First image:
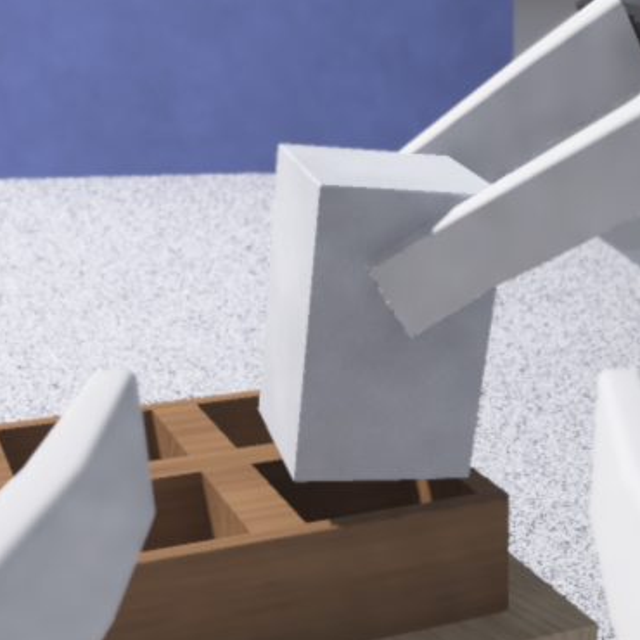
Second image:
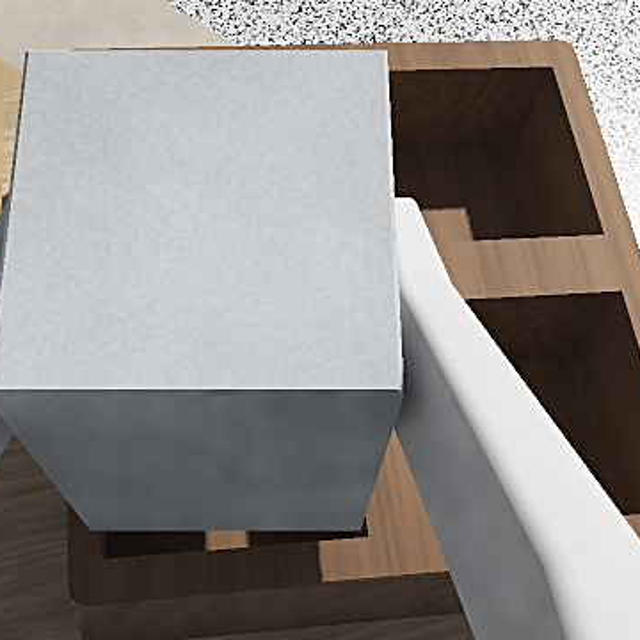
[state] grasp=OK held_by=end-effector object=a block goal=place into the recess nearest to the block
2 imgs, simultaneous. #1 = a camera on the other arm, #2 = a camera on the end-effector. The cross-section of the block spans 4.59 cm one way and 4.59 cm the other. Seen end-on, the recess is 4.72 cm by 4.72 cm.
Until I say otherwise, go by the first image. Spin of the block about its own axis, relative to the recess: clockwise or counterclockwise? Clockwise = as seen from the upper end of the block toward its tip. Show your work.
Across its tip, its midline runs from (277, 445) to (439, 443)
Matched to the recess, that would run from (279, 448) to (436, 440)
So it's rolled about 6° clockwise
So: Clockwise

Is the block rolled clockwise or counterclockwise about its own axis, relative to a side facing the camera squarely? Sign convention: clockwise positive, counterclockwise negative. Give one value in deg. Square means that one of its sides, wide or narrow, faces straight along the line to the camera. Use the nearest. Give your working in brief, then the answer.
Across its tip, its midline runs from (277, 445) to (439, 443)
Square to the camera, that would run from (276, 435) to (443, 453)
So it's rolled about 17° counterclockwise
So: -17

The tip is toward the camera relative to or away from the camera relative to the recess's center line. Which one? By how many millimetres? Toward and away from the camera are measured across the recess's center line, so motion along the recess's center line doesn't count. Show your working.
The first image: tip at (360, 444), recess at (360, 478)
The second image: tip at (228, 402), recess at (225, 423)
Let g be the gap along the axis, d the offset away from the first image's camera, and s the offset to the right in the first image
s ≈ 0.0 mm
In the first image it looks 9.0 mm out along the axis: 0.93 g + 0.36 d = 9.0
In the second image it looks 0.0 mm across the axis (right is positive): 0.99 d - 0.15 s = 0.0
Solving: g = 9.7 mm, d = 0.0 mm
So: 0.0 mm

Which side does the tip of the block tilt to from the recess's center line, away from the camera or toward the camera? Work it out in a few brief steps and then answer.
If it were straight, the block would be seen about 71° from end-on
It's seen about 67° from end-on
Its upper end leans 71 - 67 = 4° toward the camera, so its tip points away from the camera
So: Away

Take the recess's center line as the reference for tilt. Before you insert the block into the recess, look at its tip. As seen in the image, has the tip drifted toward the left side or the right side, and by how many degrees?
The left side, 7 degrees

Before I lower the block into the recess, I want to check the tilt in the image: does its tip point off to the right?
No
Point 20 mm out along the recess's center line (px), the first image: (358, 407)
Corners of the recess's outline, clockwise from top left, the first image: (250, 463), (407, 439), (478, 493), (305, 523)
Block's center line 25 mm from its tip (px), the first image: (369, 355)
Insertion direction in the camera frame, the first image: [0.00, 0.94, 0.35]
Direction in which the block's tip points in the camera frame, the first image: [-0.13, 0.91, 0.40]
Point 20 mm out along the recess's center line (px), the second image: (231, 377)
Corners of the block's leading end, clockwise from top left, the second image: (111, 288), (350, 288), (356, 527), (94, 527)
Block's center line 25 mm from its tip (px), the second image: (221, 353)
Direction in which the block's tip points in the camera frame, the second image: [0.00, 0.41, 0.91]
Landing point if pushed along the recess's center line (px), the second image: (225, 423)
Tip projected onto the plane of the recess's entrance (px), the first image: (361, 478)
